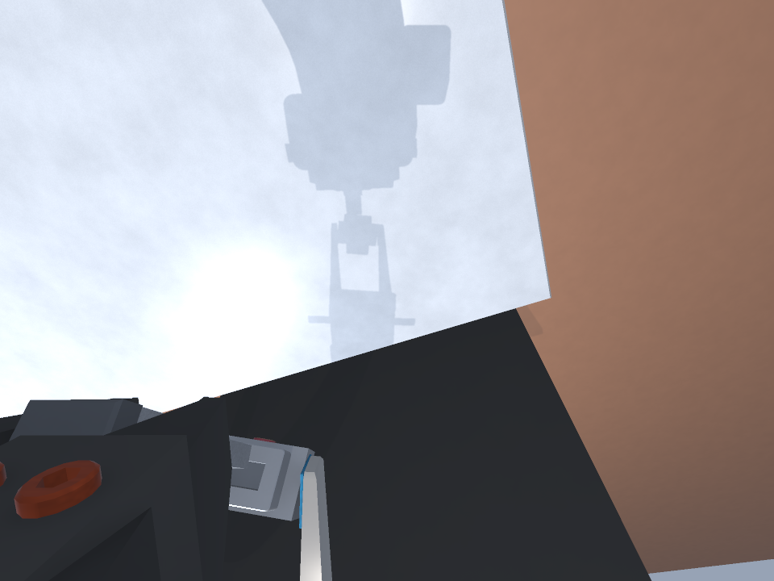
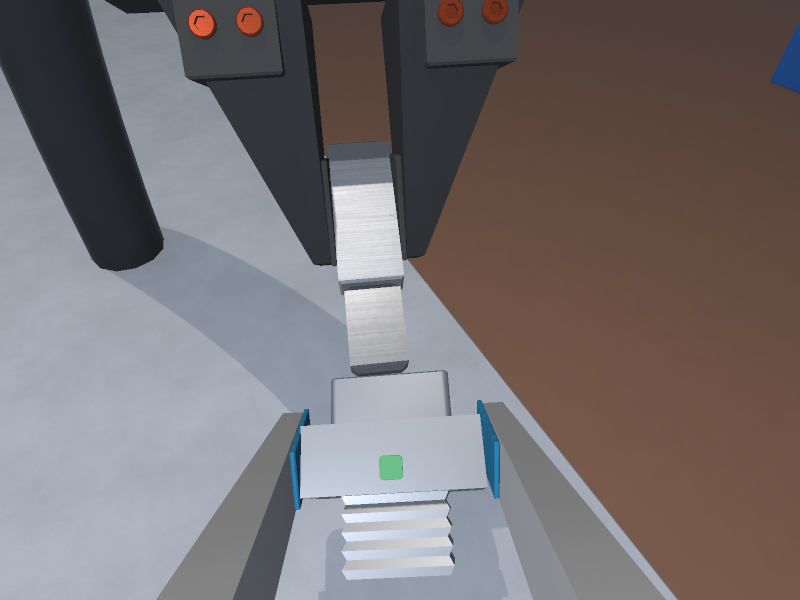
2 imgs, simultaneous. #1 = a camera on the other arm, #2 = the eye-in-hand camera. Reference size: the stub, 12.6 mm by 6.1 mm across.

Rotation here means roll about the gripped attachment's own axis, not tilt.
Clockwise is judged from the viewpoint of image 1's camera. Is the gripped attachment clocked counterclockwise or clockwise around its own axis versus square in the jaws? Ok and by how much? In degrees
Clockwise, 6°

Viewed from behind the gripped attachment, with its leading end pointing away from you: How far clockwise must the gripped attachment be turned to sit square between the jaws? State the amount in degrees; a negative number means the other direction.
+6
